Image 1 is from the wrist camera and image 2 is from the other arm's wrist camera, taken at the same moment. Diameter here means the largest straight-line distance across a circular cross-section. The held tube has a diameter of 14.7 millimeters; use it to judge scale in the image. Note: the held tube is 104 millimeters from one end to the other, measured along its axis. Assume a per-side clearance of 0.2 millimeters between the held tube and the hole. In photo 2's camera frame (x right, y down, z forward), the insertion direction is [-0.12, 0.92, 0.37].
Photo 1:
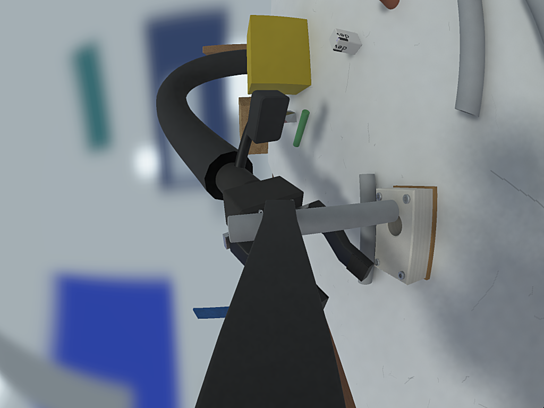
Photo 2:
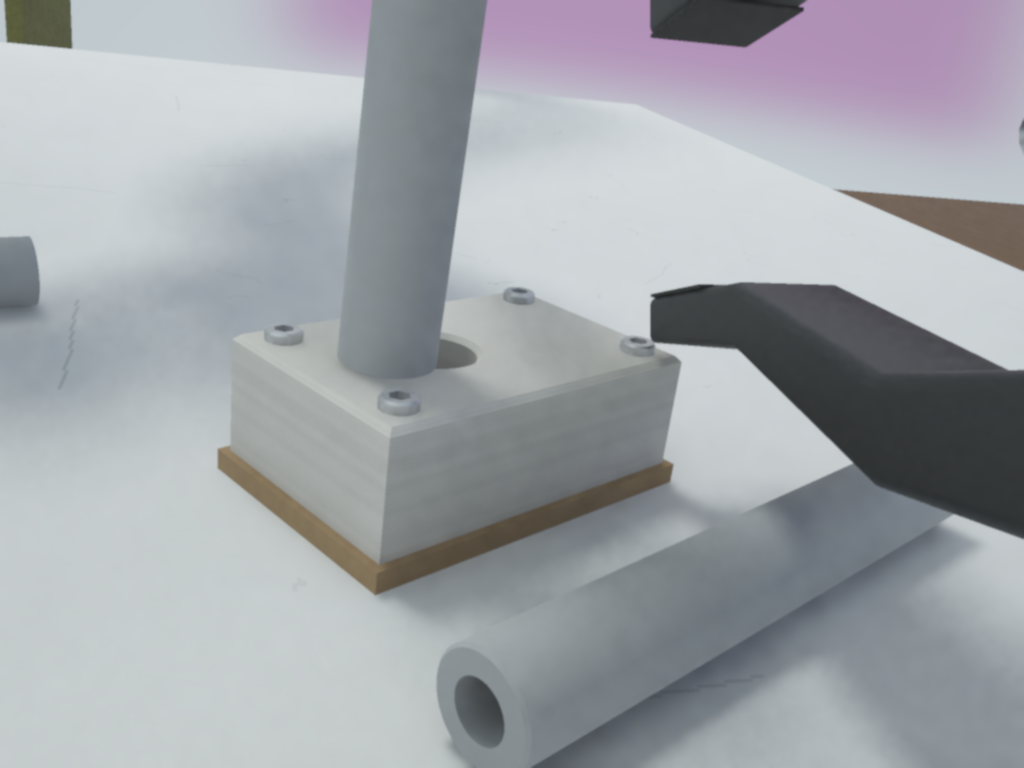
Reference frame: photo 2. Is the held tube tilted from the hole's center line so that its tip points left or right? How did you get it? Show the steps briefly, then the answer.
Tip at [387, 358]
30 mm back along its center line: [411, 156]
If it were straight, that would be at [403, 155]
The difference has a component of 8.1 px right
At about 7.35 px/mm, that's 8.1 / 7.35 = 1.1 mm
Its back end leans asin(1.1 / 30) = 2° that way, so its tip points left
Final answer: left
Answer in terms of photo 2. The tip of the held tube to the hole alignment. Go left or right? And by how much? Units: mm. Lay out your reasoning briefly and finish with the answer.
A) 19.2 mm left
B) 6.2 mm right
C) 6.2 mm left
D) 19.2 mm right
Tip at [387, 358], hole at [429, 348]
Gap along the axis ≈ 0.5 mm
Pushed straight in, it lands at [386, 361]
Its miss has a component of 41.2 px left
Scale that way ≈ 6.63 px/mm
Offset = 41.2 / 6.63 = 6.2 mm
Final answer: B
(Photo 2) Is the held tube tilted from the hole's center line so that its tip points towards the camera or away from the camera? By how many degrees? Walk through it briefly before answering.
If it were straight, the held tube would be seen about 69° from end-on
It's seen about 68° from end-on
Its back end leans 69 - 68 = 1° towards the camera, so its tip points away from the camera
Final answer: 1° away
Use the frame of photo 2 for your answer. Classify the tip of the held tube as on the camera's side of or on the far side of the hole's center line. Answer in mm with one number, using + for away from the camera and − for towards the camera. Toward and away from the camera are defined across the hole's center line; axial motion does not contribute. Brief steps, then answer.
Photo 2: tip at [387, 358], hole at [429, 348]
Photo 1: tip at [392, 210], hole at [393, 224]
Let g be the gap along the axis, d the offset away from photo 2's camera, and s the offset to the right in photo 2
s ≈ -6.2 mm
In photo 2 it looks -2.1 mm out along the axis: 0.94 g + 0.35 d + 0.01 s = -2.1
In photo 1 it looks -9.4 mm across the axis (down is positive): 0.82 d + 0.57 s = -9.4
Solving: g = 0.5 mm, d = -7.2 mm
Final answer: -7.2
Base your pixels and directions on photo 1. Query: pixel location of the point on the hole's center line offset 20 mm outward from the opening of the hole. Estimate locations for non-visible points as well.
[370, 228]
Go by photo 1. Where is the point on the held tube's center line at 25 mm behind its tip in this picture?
[361, 215]
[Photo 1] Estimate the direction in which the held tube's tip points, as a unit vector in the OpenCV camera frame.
[0.99, -0.09, 0.10]
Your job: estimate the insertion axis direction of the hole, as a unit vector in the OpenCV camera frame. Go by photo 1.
[0.99, -0.08, 0.14]
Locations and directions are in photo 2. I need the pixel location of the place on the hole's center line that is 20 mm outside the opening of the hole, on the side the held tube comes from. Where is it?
[441, 222]
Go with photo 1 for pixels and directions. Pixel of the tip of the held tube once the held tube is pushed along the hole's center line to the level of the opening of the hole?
[392, 210]
